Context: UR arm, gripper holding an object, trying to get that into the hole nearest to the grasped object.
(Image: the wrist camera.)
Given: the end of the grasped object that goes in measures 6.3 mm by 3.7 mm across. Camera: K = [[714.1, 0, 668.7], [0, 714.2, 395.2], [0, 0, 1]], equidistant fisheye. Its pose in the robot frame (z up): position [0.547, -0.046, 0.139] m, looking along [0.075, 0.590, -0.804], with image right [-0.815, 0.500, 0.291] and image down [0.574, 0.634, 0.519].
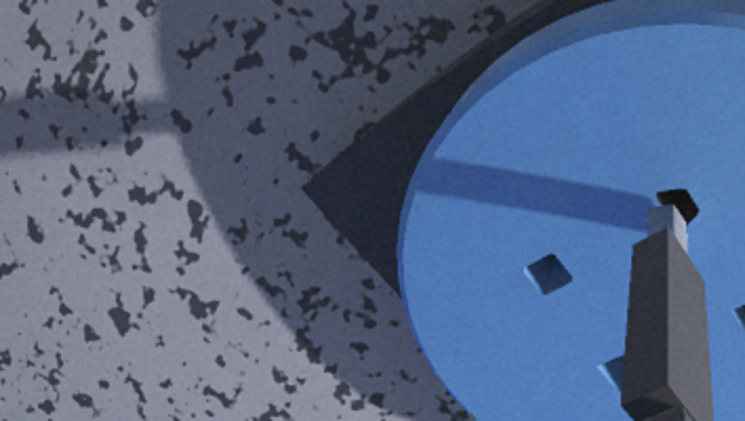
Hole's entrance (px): (679, 206)
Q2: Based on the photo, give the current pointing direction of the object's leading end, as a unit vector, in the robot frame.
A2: [-0.34, 0.00, -0.94]
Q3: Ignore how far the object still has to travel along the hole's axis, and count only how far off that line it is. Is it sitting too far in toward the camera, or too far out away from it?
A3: Too far out away from it
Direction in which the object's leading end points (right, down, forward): [0.00, -0.68, 0.73]
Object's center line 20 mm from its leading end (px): (669, 298)
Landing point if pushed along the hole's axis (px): (669, 216)
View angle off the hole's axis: 28°
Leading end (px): (669, 219)
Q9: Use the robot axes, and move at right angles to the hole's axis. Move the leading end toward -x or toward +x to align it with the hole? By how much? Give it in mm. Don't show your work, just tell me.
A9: 2.0 mm -x
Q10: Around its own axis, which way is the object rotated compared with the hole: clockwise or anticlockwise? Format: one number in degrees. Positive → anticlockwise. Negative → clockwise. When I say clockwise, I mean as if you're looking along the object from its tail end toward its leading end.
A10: 0
